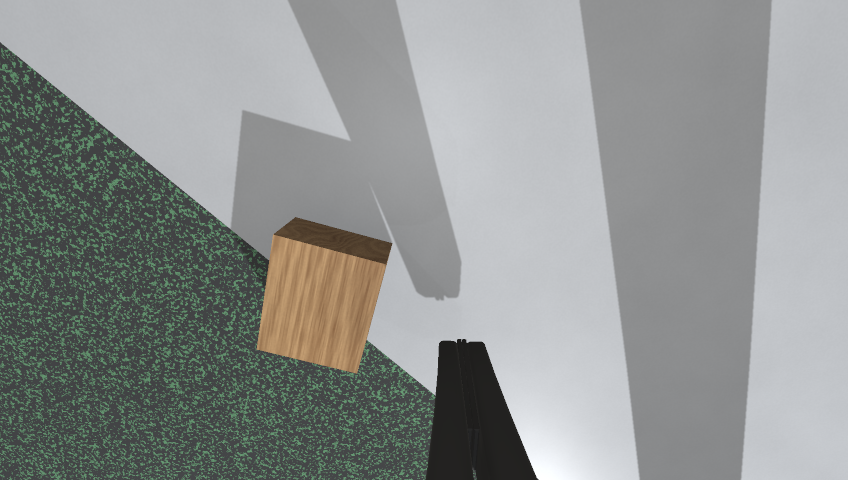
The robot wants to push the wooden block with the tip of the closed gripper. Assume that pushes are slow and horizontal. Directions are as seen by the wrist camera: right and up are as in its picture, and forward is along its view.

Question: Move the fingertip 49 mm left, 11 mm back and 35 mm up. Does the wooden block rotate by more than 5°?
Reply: Yes.

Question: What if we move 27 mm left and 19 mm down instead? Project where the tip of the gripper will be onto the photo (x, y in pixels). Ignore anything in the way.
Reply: [388, 405]

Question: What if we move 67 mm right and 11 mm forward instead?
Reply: [623, 346]
